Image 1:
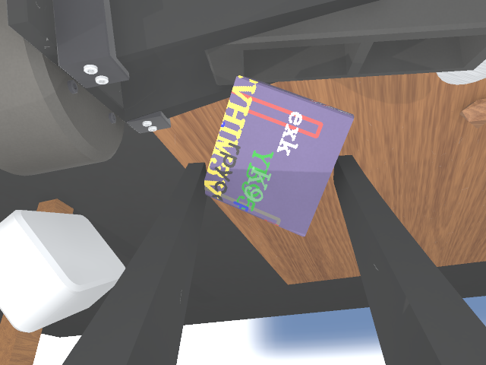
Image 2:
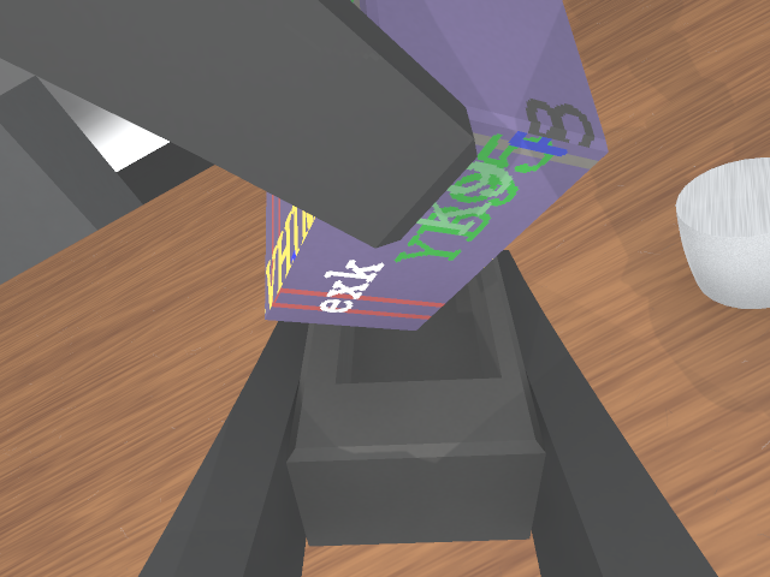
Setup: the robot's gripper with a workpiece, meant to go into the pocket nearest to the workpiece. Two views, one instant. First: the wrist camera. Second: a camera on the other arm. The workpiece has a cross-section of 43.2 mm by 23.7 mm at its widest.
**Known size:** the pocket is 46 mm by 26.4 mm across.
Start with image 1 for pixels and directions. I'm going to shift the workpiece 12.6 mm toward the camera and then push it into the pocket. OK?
Not yet. That move goes the wrong way. Tilt the workpiece's tail end 24° right and 24° toward the camera, pivoting on its leading end. Roll it 9° clockwise, as seen from its tail end. Shift the workpiece 12.6 mm away from the camera. Then slide it straight in.

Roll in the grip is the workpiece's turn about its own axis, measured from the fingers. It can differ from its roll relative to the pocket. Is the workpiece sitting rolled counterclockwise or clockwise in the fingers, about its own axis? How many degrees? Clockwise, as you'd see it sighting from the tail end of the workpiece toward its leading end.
Counterclockwise, 14°

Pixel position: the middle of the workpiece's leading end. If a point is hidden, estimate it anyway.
[299, 95]

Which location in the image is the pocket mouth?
[297, 63]

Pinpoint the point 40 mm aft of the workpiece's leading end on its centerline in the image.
[263, 192]

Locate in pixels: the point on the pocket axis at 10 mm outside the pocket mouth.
[298, 86]

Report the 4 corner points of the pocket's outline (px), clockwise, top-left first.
[239, 50], [360, 42], [347, 74], [244, 81]

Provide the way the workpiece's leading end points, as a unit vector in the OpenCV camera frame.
[0.32, -0.90, -0.28]

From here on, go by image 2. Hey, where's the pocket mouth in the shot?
[413, 290]

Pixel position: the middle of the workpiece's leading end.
[336, 208]

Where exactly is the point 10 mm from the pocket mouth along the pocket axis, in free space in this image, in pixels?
[412, 247]

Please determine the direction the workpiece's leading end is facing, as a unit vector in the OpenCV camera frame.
[-0.38, 0.43, 0.81]

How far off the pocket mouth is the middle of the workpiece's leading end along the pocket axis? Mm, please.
19.3 mm

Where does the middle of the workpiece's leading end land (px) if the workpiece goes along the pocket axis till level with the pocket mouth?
[347, 297]

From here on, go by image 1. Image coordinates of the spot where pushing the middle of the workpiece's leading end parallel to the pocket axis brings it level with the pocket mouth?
[296, 47]
